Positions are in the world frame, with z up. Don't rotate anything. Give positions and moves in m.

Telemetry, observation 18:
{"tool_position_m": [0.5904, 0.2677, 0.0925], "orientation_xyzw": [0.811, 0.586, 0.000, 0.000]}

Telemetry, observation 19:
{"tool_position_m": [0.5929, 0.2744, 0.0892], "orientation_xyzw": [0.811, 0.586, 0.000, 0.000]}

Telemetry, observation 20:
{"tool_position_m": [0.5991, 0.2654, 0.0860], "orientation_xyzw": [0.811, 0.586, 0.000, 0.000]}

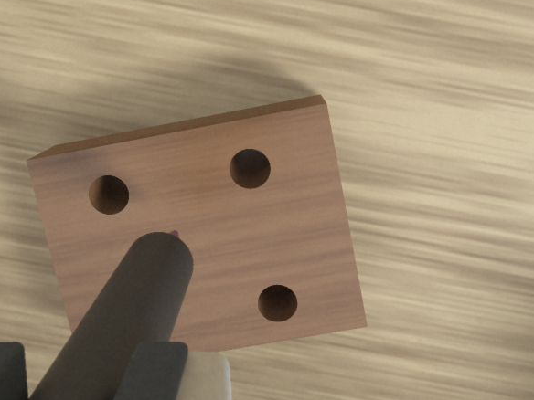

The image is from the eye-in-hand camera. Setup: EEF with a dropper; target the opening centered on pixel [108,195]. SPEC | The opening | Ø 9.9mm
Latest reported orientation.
[0.811, 0.586, 0.000, 0.000]
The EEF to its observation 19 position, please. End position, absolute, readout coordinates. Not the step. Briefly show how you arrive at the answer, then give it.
Now at [0.5991, 0.2654, 0.0860]
Move by [-0.0062, 0.0090, 0.0032]
x: 0.5991 - 0.0062 = 0.5929
y: 0.2654 + 0.0090 = 0.2744
z: 0.0860 + 0.0032 = 0.0892
Answer: [0.5929, 0.2744, 0.0892]
